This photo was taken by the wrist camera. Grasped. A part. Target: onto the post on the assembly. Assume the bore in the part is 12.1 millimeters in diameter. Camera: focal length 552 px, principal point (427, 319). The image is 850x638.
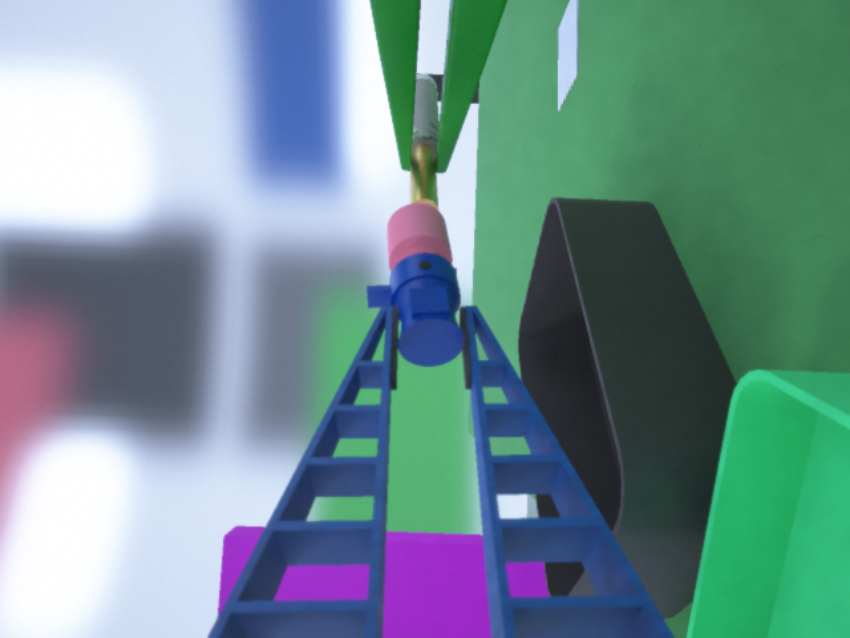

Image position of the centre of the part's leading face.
(416, 228)

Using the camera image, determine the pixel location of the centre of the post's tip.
(424, 211)

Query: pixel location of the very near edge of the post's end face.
(424, 198)

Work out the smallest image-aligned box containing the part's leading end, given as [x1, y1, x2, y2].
[386, 202, 445, 252]

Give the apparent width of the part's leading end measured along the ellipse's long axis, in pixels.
59

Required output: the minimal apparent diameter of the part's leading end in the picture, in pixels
50

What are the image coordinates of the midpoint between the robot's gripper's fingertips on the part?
(429, 312)

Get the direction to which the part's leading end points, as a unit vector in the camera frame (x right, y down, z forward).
[-0.09, -0.68, 0.73]

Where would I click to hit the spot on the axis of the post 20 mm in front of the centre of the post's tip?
(424, 241)

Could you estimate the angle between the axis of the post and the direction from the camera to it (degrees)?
32

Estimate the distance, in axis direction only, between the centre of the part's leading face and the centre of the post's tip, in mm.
18

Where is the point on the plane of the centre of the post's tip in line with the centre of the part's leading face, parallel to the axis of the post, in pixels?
(416, 202)

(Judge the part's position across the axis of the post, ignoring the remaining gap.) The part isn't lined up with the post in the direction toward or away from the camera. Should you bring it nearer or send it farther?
Farther

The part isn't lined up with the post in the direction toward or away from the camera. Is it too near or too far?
Too near

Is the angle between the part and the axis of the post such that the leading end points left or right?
Left

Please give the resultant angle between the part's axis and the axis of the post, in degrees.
4
